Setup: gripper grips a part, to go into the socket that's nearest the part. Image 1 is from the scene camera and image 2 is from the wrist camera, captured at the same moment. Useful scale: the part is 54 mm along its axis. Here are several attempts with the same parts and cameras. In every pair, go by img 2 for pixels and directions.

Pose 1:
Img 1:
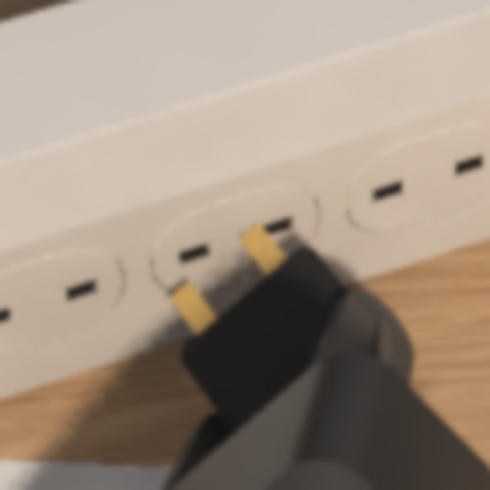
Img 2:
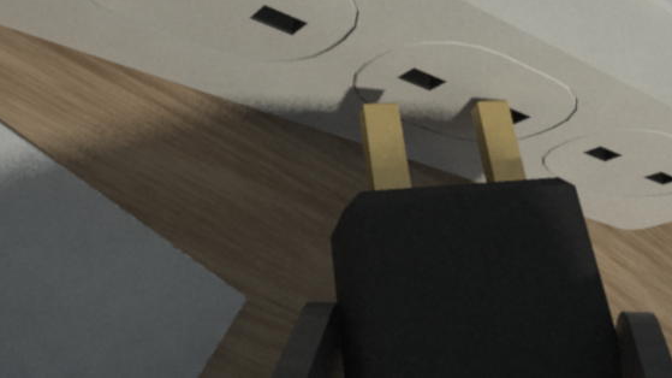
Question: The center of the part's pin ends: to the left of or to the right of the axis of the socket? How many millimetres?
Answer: 6.1 mm left
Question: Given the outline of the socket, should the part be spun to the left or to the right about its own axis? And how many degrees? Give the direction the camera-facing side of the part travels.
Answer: 21° right
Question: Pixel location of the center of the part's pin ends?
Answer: [435, 105]

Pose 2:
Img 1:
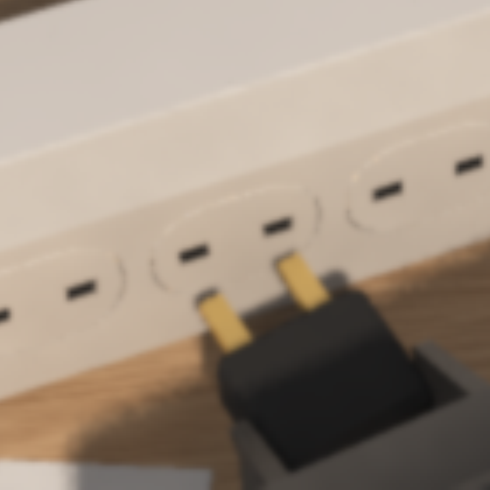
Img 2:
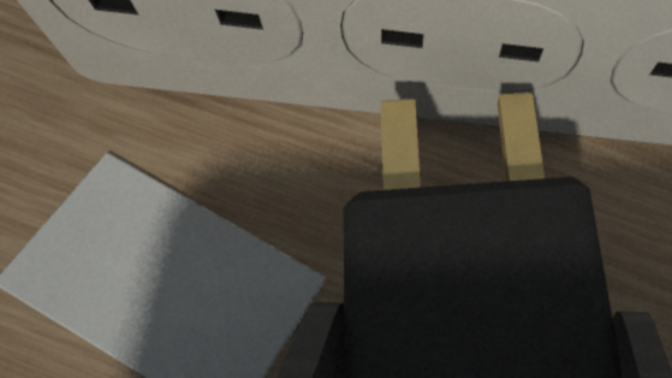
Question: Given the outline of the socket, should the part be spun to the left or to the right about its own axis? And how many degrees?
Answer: 1° right
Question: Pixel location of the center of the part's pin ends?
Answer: [456, 99]

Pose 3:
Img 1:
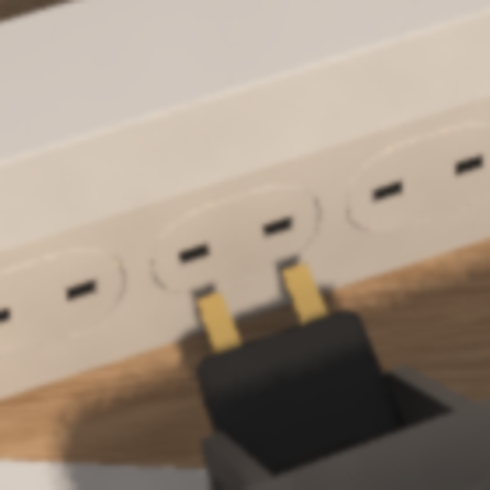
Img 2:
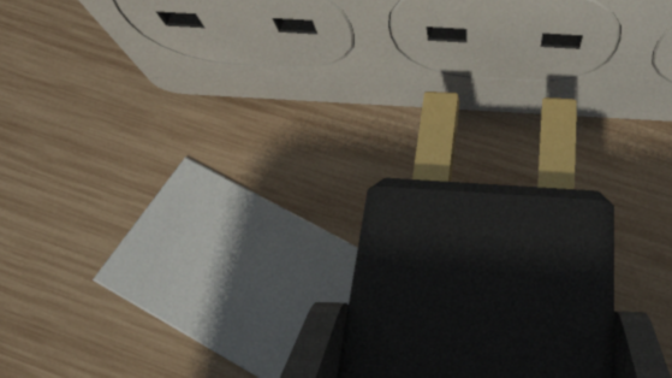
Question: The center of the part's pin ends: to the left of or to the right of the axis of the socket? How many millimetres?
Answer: 0.1 mm left
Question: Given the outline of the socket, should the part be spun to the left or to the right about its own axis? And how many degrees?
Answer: 4° right
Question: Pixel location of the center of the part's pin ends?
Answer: [500, 98]

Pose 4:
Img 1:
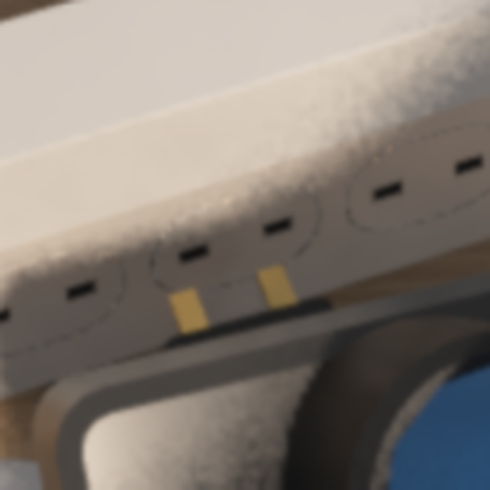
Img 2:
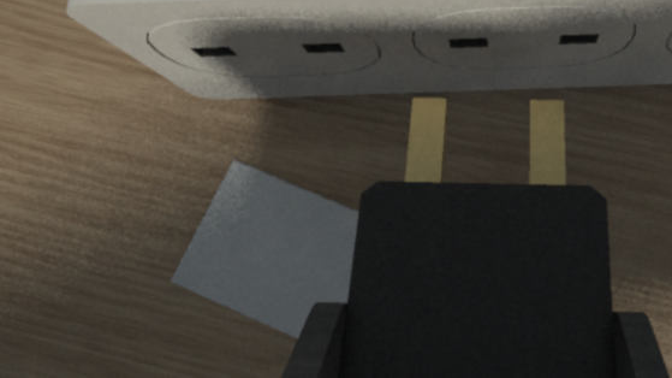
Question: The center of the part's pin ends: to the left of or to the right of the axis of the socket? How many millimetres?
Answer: 7.3 mm left
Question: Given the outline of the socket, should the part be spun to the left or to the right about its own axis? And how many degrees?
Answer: 1° left
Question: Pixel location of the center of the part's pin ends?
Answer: [488, 101]

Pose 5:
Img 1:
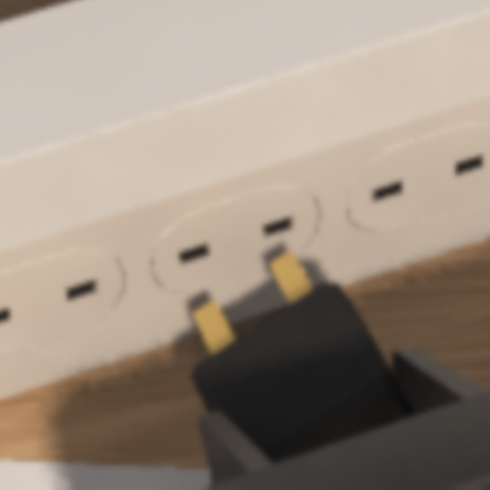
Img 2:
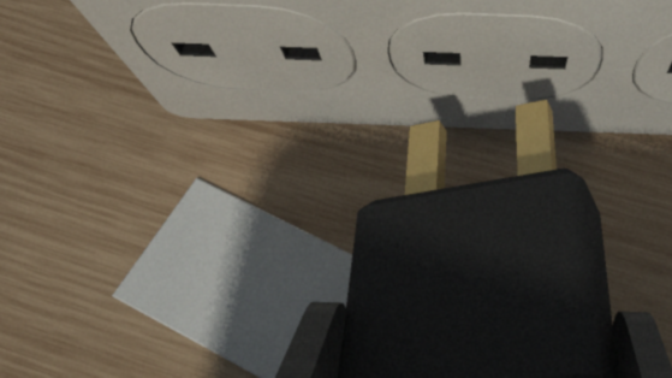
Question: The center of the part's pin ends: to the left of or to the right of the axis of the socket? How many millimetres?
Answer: 2.6 mm left
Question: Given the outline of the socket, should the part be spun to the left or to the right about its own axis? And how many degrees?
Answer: 19° right
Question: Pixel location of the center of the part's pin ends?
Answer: [480, 116]
